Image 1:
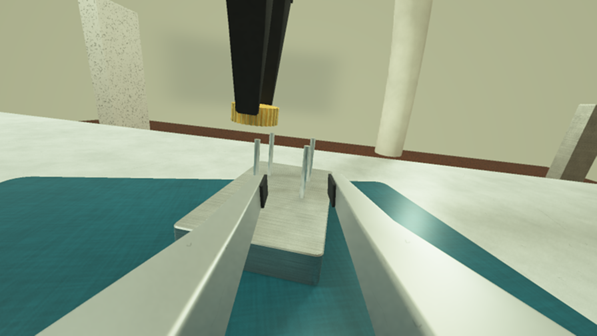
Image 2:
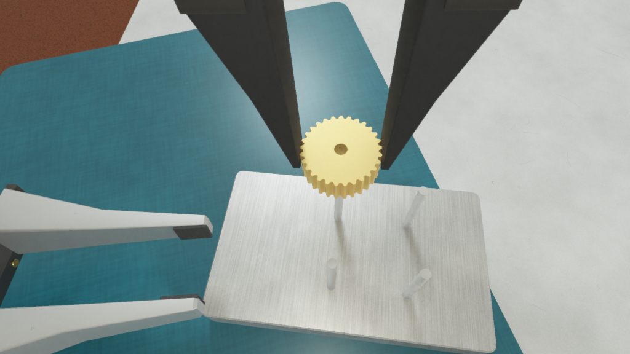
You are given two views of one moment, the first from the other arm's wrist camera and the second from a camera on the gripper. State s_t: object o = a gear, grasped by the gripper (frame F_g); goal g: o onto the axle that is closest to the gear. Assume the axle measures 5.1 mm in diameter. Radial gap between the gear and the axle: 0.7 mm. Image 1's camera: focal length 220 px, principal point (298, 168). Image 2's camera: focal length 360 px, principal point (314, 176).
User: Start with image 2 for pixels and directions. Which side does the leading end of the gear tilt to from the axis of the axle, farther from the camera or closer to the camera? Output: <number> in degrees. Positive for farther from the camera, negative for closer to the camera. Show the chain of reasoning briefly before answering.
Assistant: If it were straight, the gear would be seen about 32° from end-on
It's seen about 30° from end-on
Its top leans 32 - 30 = 2° closer to the camera, so its leading end points farther from the camera
Answer: 2
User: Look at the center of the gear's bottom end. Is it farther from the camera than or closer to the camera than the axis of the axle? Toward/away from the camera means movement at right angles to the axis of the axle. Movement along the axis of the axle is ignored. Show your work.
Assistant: Image 2: leading end at (340, 163), axle at (340, 182)
Image 1: leading end at (254, 122), axle at (257, 139)
Let g be the gap along the axis, d the offset away from image 2's camera, and s the offset to the right in image 2
s ≈ -0.5 mm
In image 2 it looks 9.6 mm out along the axis: 0.48 g + 0.88 d = 9.6
In image 1 it looks 14.6 mm out along the axis: 0.98 g + 0.06 d + 0.18 s = 14.6
Solving: g = 14.8 mm, d = 2.8 mm
Answer: Farther
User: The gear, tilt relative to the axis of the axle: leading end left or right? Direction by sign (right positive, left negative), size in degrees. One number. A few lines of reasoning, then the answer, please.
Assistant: Leading end at (340, 163)
10 mm back along its center line: (340, 153)
If it were straight, that would be at (341, 153)
The difference has a component of 0.5 px left
At about 2.06 px/mm, that's 0.5 / 2.06 = 0.2 mm
Its top leans asin(0.2 / 10) = 1° that way, so its leading end points right
Answer: 1
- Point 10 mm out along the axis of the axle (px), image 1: (257, 128)
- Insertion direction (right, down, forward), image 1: [-0.10, 0.95, 0.30]
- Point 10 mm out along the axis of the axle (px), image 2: (340, 173)
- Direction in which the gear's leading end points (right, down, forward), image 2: [0.05, 0.46, 0.89]
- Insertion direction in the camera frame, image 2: [0.03, 0.49, 0.87]
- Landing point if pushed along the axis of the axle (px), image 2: (339, 178)
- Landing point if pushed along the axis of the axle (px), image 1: (254, 139)
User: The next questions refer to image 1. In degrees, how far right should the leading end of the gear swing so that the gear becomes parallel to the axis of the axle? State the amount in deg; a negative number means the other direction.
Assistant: 2
